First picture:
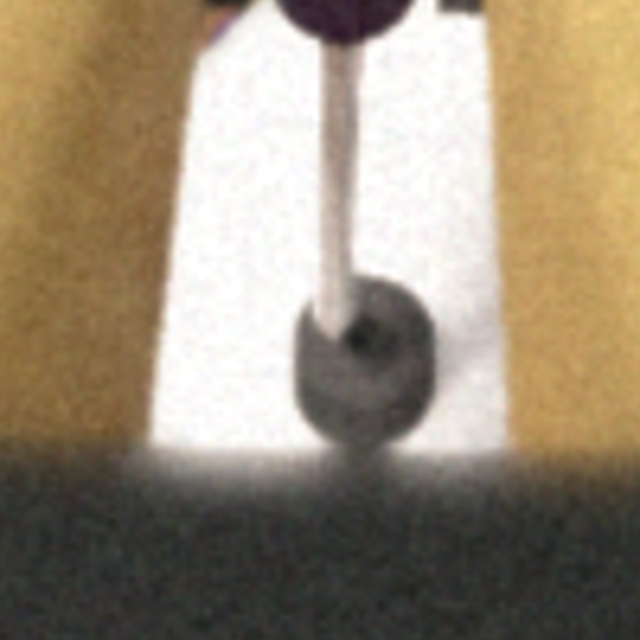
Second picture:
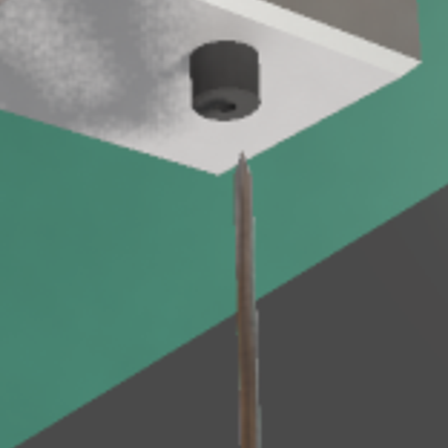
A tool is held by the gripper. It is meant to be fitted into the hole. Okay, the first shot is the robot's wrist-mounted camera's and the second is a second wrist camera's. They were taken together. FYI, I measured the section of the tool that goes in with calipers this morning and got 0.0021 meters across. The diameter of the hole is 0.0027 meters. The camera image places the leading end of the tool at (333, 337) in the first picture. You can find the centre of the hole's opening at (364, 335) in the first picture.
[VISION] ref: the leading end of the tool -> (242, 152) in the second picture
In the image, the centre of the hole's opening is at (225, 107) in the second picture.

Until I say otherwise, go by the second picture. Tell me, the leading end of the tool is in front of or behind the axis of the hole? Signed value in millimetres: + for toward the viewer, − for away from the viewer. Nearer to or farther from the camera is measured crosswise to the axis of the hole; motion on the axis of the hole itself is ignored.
4
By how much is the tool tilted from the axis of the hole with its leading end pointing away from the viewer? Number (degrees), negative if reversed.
2.3
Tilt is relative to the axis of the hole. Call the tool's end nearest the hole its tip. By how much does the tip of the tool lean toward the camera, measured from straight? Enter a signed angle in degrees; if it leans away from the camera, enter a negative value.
-2.3°
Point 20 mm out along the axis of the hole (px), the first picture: (369, 162)
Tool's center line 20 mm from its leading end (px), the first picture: (338, 172)
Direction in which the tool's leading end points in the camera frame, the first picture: [-0.04, 0.58, 0.81]
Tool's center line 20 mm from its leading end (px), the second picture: (246, 317)
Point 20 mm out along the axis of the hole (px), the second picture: (231, 268)
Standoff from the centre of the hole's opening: 8 mm
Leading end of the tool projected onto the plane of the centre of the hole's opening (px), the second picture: (239, 91)
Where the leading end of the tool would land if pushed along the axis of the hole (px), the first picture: (332, 399)
